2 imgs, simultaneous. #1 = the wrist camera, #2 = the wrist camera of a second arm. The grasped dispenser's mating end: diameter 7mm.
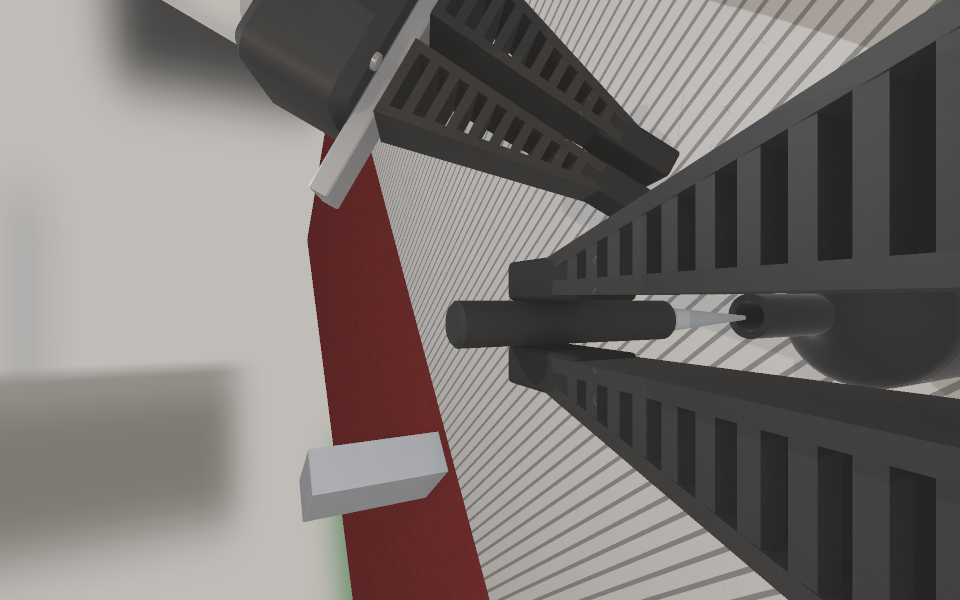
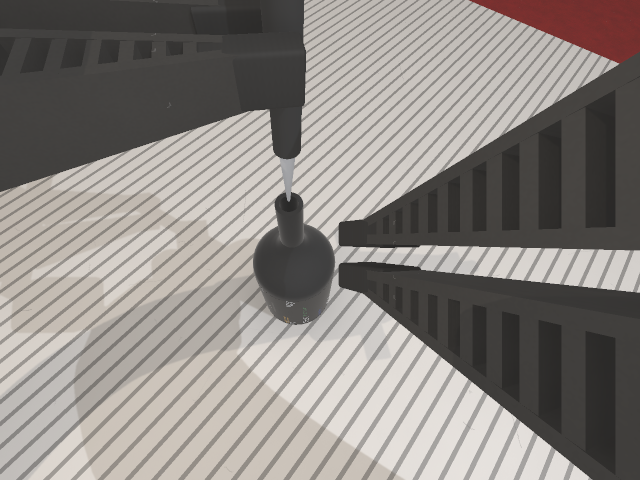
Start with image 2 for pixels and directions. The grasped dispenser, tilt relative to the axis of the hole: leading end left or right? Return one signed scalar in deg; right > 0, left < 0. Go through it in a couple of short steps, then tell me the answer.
Leading end at (288, 200)
50 mm back along its center line: (286, 117)
If it were straight, that would be at (280, 117)
The difference has a component of 5.1 px right
At about 2.9 px/mm, that's 5.1 / 2.9 = 1.8 mm
Its tail end leans asin(1.8 / 50) = 2° that way, so its leading end points left
Answer: -2
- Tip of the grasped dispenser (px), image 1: (743, 317)
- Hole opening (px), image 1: (749, 316)
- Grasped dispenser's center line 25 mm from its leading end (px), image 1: (686, 319)
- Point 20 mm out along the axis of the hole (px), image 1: (706, 317)
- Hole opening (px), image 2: (288, 203)
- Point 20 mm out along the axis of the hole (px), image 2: (286, 178)
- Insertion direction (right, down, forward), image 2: [-0.04, 0.46, 0.89]
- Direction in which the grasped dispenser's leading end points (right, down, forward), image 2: [-0.07, 0.46, 0.88]
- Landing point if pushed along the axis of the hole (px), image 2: (289, 203)
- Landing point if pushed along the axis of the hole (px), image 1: (748, 317)
